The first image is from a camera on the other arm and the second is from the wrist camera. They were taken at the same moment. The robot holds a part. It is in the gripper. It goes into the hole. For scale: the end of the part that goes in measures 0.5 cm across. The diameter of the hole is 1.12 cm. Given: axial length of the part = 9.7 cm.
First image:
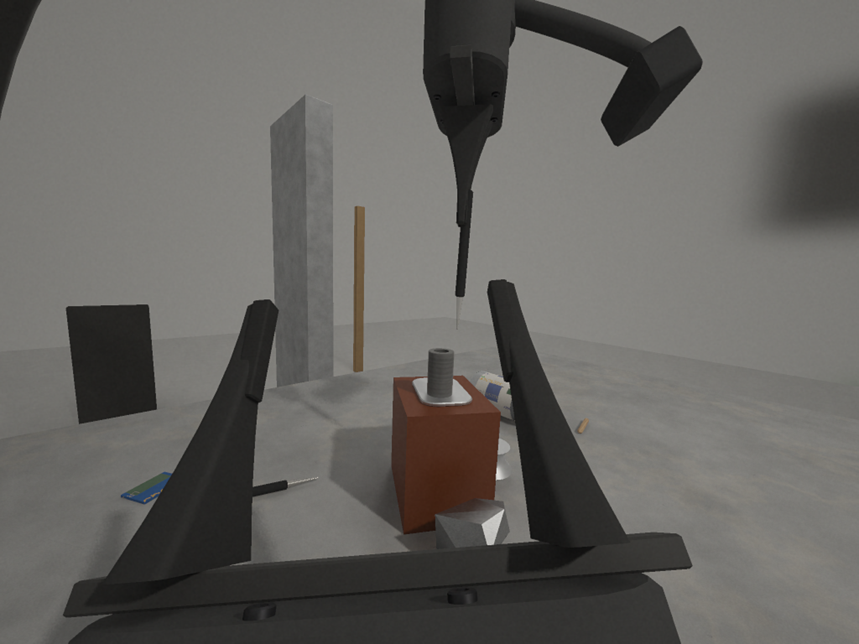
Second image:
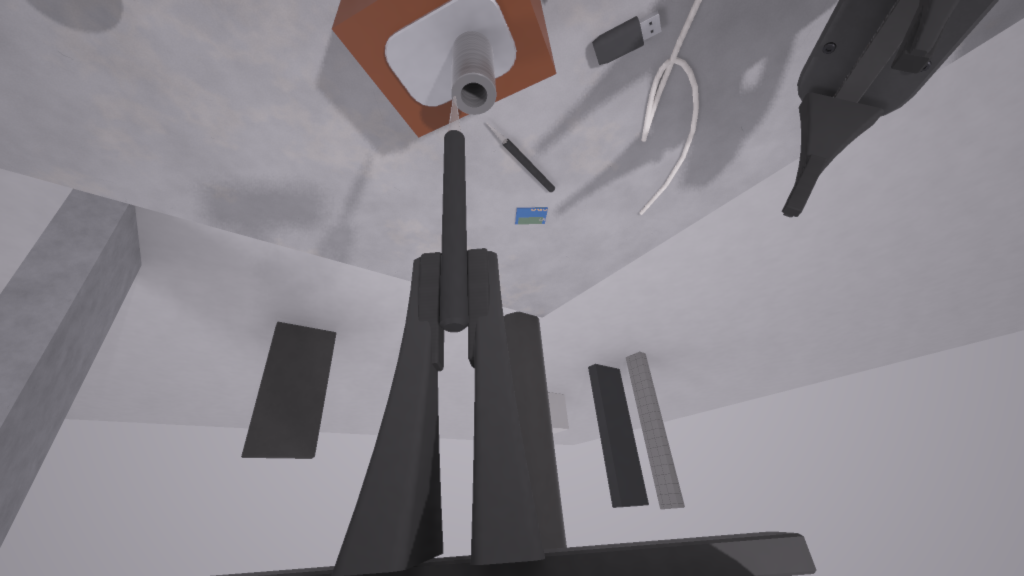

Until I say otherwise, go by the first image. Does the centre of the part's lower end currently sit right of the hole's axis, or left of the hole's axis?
Right
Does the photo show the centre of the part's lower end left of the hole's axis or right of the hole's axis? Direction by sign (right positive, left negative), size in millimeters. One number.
+10.7
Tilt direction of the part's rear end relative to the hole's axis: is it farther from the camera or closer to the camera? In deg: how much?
1° closer
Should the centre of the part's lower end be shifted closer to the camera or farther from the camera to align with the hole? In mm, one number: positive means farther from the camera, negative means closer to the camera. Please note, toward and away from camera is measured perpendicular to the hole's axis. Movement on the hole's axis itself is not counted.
-5.3
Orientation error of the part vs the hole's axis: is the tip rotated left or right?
Left
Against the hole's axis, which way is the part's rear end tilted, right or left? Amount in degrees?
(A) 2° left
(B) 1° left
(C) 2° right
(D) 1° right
C
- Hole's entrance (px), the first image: (441, 350)
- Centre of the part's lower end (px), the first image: (457, 329)
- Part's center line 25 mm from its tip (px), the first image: (459, 295)
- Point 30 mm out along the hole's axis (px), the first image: (443, 309)
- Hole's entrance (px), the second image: (474, 95)
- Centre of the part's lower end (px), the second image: (454, 97)
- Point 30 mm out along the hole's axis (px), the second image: (475, 143)
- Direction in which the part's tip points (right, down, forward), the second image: [-0.08, -0.84, 0.54]
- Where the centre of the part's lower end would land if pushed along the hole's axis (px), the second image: (454, 73)
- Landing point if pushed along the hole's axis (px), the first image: (456, 350)
